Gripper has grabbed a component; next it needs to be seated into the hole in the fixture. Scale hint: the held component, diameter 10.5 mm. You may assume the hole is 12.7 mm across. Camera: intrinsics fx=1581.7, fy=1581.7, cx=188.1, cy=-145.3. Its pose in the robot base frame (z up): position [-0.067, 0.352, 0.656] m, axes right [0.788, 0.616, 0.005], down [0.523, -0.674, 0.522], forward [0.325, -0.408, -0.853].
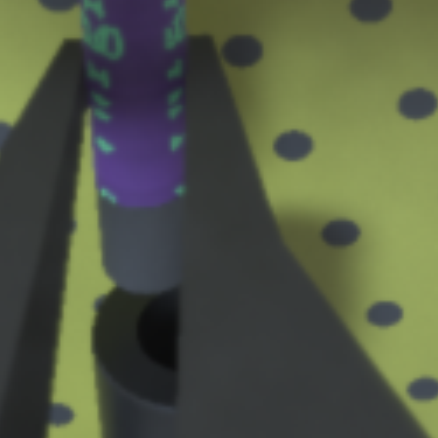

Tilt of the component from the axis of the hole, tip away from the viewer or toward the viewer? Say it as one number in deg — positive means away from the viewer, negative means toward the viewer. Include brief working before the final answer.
Tip at [149, 260]
30 mm back along its center line: [135, 46]
If it were straight, that would be at [133, 46]
The difference has a component of 0.0 px away from the viewer
At about 6.17 px/mm, that's 0.0 / 6.17 = 0.0 mm
Its back end leans asin(0.0 / 30) = 0° that way
Final answer: 0
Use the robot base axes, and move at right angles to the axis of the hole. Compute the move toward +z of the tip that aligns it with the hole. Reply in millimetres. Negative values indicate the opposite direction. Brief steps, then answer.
Move to the right ≈ 4.3 mm, along [0.76, 0.65, -0.05]
Move away from the viewer ≈ -3.0 mm, along [-0.04, -0.03, -1.00]
z: 4.3 × -0.05 + -3.0 × -1.0 = 2.8 mm
Final answer: +2.8
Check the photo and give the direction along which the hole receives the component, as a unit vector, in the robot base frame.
[0.65, -0.76, 0.00]
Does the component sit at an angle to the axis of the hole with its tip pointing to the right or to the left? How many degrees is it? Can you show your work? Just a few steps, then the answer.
Tip at [149, 260]
30 mm back along its center line: [135, 46]
If it were straight, that would be at [133, 46]
The difference has a component of 1.8 px to the right
At about 9.91 px/mm, that's 1.8 / 9.91 = 0.2 mm
Its back end leans asin(0.2 / 30) = 0° that way
Final answer: 0 degrees
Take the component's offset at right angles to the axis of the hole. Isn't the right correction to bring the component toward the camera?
Yes
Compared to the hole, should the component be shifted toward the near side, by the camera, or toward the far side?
Toward the near side, 3.0 mm.
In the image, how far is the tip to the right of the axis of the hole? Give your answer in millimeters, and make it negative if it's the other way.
-4.3
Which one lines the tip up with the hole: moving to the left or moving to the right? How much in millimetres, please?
right, 4.3 mm
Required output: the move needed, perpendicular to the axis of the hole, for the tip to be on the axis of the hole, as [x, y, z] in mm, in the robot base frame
[3.4, 2.9, 2.8]
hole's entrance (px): [192, 327]
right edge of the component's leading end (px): [194, 257]
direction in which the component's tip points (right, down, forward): [0.03, 0.85, 0.52]
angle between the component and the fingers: 75 degrees
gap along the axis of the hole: 7.9 mm
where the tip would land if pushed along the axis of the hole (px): [152, 310]
